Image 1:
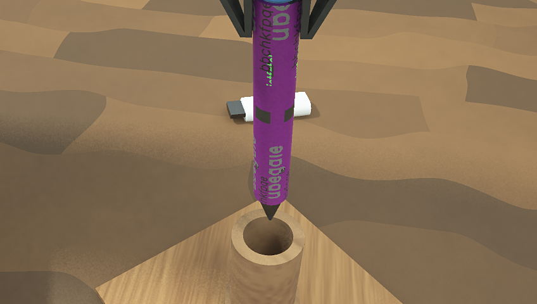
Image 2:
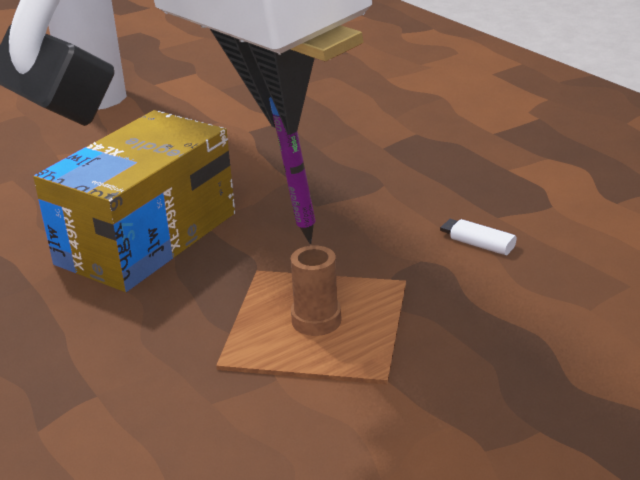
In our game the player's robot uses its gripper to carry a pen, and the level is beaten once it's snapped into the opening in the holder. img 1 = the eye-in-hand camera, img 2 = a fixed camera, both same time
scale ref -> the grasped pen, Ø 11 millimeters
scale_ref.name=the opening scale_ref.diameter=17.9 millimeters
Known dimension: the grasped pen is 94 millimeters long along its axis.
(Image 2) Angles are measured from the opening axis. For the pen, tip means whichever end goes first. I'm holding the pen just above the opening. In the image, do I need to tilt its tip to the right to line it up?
No
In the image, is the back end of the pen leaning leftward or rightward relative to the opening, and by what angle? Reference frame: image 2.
Leftward, 7°
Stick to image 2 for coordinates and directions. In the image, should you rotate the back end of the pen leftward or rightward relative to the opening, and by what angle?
Rightward, 7°
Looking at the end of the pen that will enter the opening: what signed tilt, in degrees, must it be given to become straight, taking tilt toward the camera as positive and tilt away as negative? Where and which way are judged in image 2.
2°
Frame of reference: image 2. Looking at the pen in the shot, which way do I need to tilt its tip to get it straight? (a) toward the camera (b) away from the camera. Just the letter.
a
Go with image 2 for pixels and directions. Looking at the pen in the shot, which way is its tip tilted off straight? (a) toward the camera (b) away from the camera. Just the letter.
b
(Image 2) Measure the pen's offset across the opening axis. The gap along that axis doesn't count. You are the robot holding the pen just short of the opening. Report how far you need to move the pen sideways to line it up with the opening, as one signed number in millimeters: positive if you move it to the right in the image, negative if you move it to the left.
+1.1 mm
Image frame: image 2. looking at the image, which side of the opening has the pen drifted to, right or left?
left
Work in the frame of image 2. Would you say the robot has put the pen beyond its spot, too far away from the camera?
No
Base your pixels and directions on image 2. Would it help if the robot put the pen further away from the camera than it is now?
Yes
